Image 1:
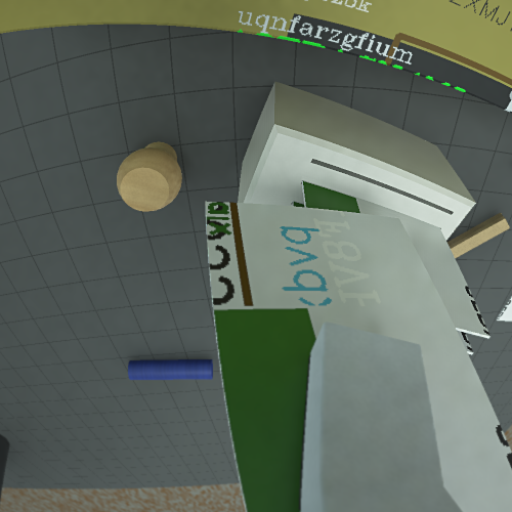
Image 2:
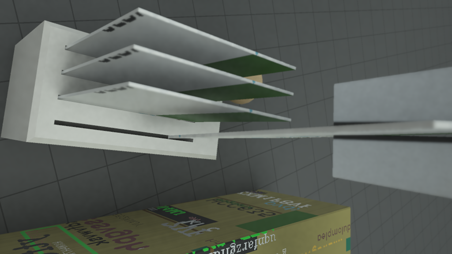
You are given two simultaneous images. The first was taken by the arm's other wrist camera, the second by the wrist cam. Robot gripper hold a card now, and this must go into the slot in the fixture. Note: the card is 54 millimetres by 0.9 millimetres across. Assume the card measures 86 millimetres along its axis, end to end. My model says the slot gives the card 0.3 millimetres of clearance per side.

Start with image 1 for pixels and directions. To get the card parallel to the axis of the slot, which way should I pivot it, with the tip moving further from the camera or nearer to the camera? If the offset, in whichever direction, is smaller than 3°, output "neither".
further

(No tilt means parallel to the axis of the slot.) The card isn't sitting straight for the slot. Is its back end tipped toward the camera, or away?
Away

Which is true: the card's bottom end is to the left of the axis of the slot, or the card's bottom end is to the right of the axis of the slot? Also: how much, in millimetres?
left, 23.6 mm

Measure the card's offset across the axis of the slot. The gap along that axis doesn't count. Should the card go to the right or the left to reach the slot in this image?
The right

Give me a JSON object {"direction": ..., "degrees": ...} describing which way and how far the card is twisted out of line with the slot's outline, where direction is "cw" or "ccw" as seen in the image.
{"direction": "ccw", "degrees": 7}

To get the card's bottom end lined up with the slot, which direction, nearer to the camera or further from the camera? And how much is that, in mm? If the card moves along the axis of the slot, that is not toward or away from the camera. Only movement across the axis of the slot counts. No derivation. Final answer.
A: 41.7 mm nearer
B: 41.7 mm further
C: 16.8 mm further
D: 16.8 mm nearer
C

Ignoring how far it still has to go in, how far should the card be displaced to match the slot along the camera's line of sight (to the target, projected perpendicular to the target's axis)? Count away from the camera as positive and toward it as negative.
+16.8 mm

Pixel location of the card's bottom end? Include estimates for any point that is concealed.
(309, 208)

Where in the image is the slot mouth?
(388, 187)

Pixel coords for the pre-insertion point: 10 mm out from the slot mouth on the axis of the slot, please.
(395, 203)

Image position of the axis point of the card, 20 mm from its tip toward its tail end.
(327, 261)

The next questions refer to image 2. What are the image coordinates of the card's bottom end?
(236, 136)

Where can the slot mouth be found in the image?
(132, 132)

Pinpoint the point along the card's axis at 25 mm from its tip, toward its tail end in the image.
(281, 135)

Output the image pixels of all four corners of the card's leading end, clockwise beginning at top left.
(171, 135), (289, 135), (289, 137), (171, 138)

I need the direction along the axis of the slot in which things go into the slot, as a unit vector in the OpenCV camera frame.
[-0.65, -0.01, 0.76]

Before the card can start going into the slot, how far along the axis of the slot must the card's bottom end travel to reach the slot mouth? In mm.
25.0 mm

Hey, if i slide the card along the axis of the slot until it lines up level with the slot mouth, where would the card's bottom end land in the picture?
(196, 135)

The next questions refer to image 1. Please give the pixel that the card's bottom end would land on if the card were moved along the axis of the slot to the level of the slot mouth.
(303, 165)

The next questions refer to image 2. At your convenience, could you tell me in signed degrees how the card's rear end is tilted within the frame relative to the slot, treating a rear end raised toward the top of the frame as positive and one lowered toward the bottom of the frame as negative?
+2°

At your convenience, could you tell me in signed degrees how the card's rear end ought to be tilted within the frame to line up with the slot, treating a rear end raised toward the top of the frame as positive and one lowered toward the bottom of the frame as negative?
-2°
